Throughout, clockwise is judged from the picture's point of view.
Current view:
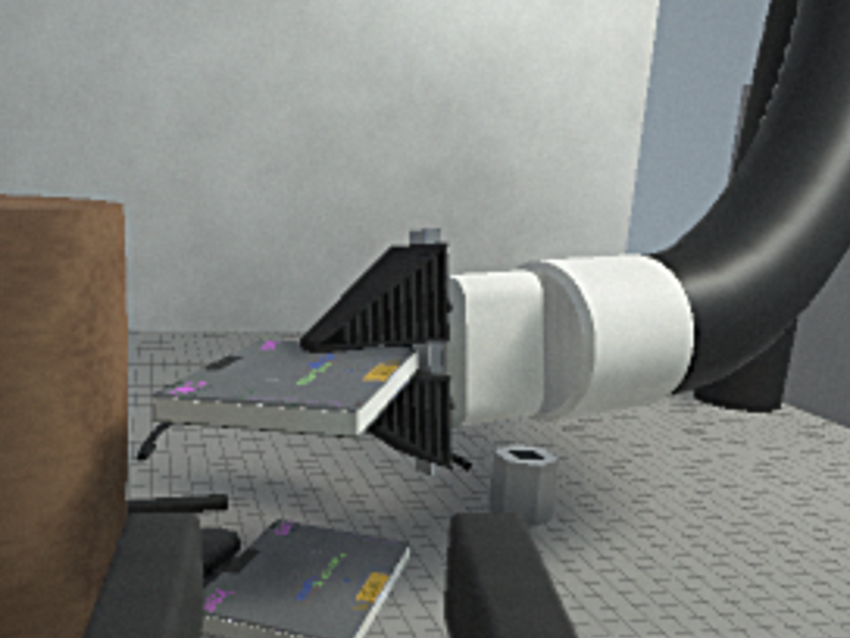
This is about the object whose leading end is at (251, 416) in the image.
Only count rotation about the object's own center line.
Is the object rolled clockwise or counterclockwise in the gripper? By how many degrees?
4° clockwise
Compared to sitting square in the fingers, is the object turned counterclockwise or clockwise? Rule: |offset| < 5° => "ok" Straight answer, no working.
ok
